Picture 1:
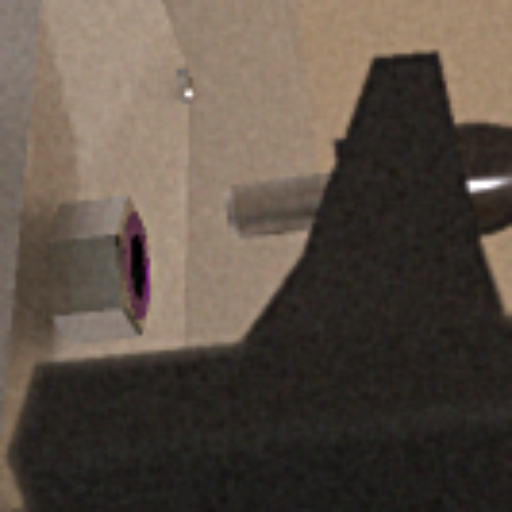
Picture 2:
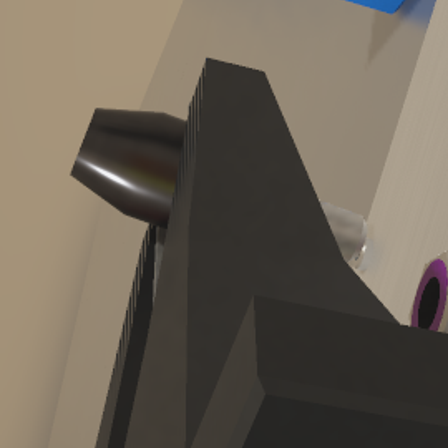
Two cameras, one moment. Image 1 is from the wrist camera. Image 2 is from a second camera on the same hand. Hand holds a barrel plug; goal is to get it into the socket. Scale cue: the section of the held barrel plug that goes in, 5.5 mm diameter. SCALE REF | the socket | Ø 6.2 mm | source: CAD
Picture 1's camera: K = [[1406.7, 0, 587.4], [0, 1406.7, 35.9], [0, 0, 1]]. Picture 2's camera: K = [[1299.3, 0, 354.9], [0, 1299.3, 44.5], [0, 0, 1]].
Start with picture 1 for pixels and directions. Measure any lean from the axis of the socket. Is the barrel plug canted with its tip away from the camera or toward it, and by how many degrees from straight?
Tip toward the camera, 6°
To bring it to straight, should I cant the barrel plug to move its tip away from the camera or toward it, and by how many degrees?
Tip away from the camera, 6°
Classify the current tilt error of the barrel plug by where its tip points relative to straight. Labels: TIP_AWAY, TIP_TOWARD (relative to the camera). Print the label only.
TIP_TOWARD
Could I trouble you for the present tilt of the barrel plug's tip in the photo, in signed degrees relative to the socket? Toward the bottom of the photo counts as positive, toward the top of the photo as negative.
+2°
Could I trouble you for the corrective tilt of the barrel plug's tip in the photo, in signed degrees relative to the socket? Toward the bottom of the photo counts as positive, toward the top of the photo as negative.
-2°
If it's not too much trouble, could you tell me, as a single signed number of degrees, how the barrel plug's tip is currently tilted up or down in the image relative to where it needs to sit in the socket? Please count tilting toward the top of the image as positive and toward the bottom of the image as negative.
-2°
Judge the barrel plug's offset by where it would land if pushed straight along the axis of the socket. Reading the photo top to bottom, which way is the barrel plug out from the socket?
Toward the top
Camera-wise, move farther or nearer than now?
Nearer
